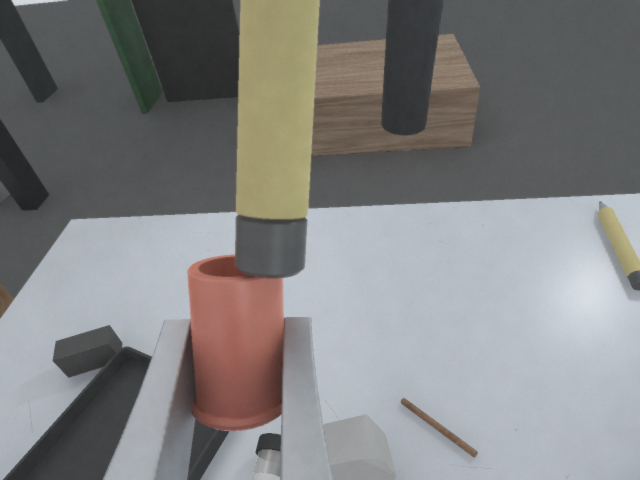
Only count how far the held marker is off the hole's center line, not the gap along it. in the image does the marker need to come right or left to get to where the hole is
left
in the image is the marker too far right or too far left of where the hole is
too far right
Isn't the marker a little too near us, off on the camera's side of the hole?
Yes
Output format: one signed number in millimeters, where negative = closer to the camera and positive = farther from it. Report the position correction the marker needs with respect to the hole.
5.8
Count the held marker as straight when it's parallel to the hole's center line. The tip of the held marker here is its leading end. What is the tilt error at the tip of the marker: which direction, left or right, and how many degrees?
Left, 3.7°
